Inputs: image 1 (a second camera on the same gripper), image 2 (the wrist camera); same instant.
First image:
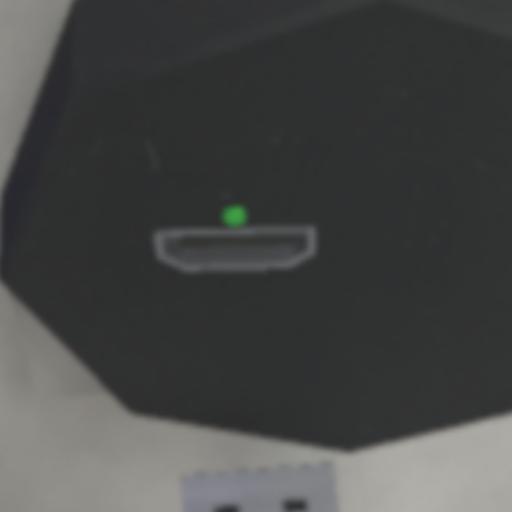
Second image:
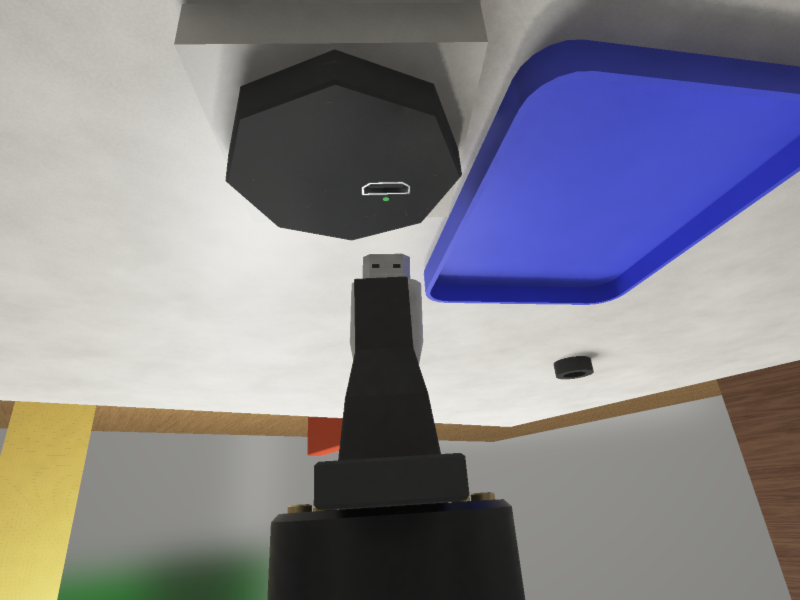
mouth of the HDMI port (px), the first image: (236, 249)
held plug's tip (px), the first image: (257, 479)
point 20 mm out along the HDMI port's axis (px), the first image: (242, 423)
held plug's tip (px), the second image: (386, 257)
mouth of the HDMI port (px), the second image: (386, 188)
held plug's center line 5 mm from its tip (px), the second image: (386, 271)
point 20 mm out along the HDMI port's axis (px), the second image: (389, 241)
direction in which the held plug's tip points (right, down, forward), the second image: [-0.01, -0.91, 0.41]
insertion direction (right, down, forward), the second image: [-0.06, -0.91, 0.41]
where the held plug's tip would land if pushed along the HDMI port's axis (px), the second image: (382, 187)
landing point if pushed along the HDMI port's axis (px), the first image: (247, 252)

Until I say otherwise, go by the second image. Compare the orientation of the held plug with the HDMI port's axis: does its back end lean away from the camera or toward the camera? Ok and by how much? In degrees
0 degrees

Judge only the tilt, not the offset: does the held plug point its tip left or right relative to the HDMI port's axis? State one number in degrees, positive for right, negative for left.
+3
